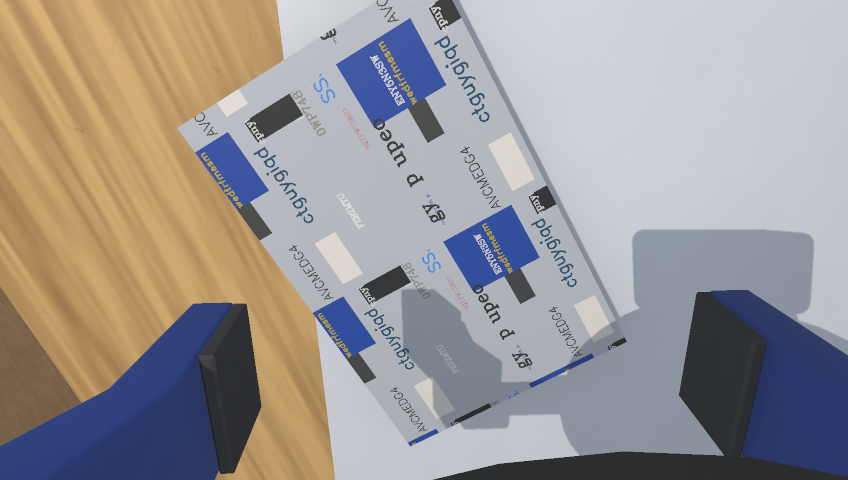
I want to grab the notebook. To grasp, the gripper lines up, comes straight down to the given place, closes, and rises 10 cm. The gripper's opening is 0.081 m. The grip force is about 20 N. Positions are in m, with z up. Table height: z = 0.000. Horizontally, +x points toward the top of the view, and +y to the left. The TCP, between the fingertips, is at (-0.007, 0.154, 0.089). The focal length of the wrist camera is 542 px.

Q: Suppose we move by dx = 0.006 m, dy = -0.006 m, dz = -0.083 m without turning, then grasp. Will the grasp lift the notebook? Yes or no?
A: No

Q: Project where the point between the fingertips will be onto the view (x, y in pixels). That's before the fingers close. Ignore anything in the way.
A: (463, 199)
